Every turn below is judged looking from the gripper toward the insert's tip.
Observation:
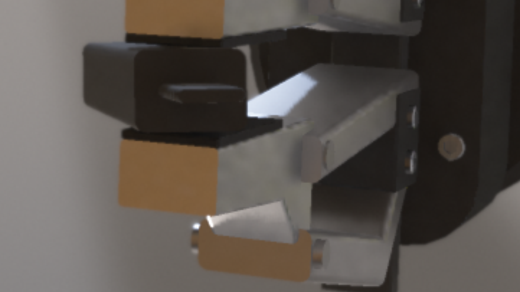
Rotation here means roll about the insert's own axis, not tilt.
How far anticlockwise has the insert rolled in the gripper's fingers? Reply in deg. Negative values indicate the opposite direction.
-3
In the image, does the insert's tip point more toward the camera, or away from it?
toward
